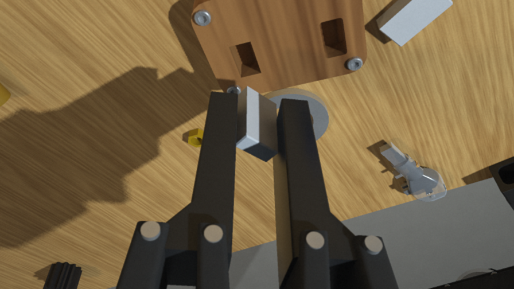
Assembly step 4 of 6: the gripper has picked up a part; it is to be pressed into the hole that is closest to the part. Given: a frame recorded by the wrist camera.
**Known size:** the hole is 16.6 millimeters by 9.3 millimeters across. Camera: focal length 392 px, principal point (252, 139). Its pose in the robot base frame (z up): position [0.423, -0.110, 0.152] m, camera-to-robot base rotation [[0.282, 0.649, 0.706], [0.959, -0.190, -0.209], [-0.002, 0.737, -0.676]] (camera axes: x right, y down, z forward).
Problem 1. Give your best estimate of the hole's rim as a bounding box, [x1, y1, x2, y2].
[228, 41, 261, 77]

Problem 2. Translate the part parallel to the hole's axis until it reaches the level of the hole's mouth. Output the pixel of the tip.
(255, 62)

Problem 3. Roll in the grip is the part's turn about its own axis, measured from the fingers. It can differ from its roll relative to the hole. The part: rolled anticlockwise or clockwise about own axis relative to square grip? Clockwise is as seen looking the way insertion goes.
Clockwise

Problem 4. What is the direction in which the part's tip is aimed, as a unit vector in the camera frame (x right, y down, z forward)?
[0.00, -0.74, 0.68]

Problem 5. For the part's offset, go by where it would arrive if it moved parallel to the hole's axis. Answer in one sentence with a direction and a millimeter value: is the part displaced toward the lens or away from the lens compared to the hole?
It is displaced 0.9 mm away from the lens.

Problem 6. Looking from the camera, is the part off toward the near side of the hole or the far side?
Far side

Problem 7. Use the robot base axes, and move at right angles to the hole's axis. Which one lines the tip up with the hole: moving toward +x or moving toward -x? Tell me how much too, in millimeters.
2.2 mm -x

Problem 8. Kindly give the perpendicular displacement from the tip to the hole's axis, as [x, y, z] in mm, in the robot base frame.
[-2.2, -4.0, 0.0]

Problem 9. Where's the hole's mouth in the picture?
(245, 60)

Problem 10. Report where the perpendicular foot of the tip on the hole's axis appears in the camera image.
(244, 97)

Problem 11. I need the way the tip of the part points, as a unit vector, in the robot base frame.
[0.00, 0.00, -1.00]

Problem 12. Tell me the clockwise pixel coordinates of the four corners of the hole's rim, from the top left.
(228, 46), (250, 41), (261, 72), (240, 77)

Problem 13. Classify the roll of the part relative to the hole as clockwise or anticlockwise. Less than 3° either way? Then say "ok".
Anticlockwise

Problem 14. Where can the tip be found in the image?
(256, 99)

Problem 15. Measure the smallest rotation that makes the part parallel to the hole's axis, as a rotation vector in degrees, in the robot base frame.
[0, 0, 0]

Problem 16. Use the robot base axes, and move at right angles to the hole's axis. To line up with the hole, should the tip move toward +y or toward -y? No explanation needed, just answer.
-y

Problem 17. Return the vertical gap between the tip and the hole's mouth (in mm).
23.8

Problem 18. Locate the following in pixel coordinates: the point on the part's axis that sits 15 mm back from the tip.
(256, 127)

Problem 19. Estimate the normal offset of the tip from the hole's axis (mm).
4.5
